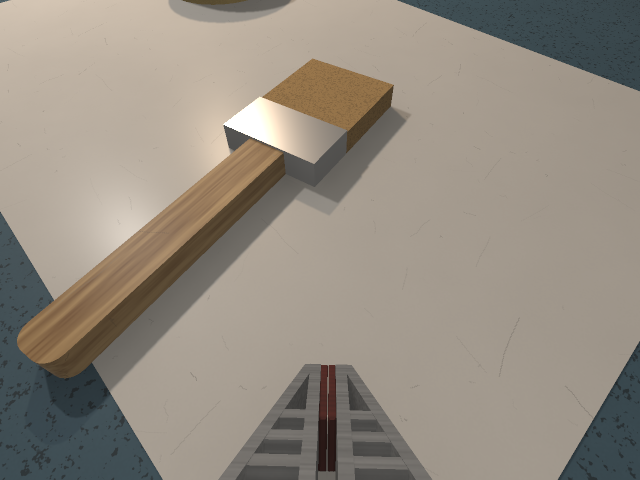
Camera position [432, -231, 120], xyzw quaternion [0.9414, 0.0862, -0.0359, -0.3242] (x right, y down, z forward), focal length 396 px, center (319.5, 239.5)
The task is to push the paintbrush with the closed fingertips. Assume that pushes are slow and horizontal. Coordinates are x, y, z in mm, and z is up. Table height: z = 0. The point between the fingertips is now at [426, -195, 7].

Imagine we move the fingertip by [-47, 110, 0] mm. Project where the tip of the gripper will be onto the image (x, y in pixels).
[269, 129]

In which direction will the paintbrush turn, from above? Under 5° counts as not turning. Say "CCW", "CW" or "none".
none

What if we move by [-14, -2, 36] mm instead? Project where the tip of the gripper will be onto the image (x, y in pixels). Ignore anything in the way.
[260, 326]

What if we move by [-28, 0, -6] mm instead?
[234, 376]

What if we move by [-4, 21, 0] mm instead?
[328, 319]

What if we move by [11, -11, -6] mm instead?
[362, 441]
